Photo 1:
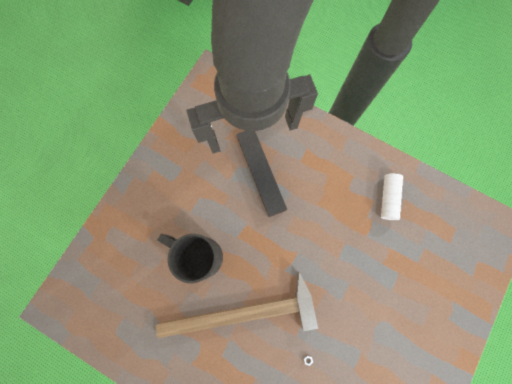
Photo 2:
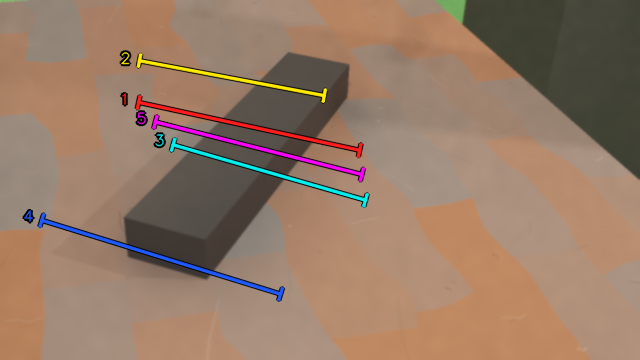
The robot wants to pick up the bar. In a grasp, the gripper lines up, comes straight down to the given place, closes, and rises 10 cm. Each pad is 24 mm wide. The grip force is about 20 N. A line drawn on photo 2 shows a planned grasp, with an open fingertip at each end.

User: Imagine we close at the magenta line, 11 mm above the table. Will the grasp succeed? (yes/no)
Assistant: yes
